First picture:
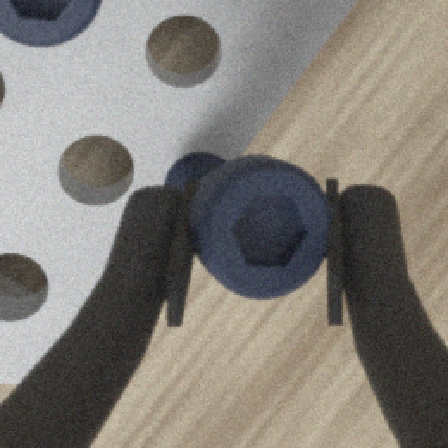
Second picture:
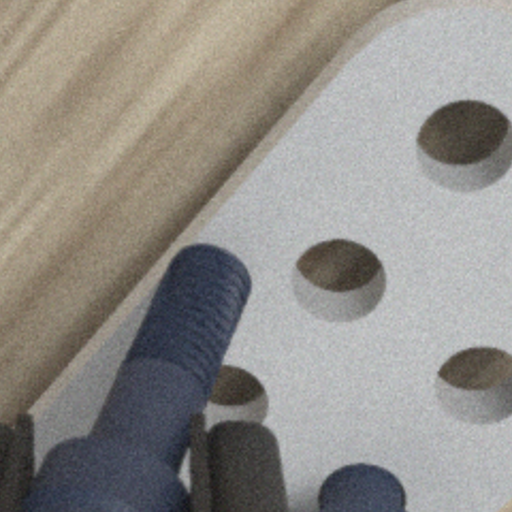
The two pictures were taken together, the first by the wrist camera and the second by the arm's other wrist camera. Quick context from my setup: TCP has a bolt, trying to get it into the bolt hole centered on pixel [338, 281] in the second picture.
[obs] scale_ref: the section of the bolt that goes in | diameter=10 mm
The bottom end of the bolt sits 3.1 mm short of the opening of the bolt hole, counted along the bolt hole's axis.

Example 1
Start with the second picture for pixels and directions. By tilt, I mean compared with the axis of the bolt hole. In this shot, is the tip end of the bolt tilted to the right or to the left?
It's tilted to the right.
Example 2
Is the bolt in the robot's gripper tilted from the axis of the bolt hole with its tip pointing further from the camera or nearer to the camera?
Nearer
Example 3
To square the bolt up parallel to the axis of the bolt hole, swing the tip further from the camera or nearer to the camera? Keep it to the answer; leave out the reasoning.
Further
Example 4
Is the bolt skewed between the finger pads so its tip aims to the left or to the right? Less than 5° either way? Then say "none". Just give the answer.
Right
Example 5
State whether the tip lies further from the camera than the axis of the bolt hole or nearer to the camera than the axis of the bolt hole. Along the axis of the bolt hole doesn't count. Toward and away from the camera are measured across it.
Nearer
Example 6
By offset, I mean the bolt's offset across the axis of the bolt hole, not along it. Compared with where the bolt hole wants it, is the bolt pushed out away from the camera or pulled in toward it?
Pulled in
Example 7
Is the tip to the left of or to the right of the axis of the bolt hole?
Left
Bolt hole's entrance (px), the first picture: (96, 170)
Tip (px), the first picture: (197, 184)
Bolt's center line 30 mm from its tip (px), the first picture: (248, 217)
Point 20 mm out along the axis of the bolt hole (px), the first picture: (84, 227)
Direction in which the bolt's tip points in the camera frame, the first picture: [-0.34, 0.04, 0.94]
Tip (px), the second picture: (211, 274)
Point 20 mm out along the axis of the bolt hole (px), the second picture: (338, 374)
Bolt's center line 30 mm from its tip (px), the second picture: (125, 474)
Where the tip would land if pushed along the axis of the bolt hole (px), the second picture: (213, 262)
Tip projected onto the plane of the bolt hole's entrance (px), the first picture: (197, 176)
